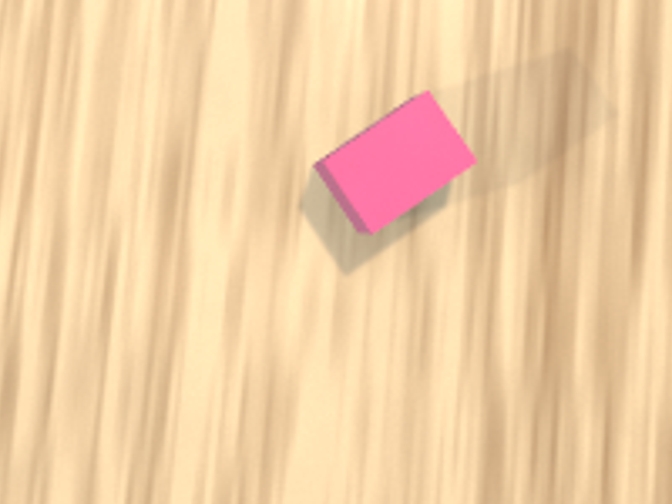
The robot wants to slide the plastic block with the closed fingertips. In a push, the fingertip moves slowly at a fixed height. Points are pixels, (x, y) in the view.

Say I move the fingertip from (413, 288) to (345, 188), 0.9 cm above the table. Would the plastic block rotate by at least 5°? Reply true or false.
true
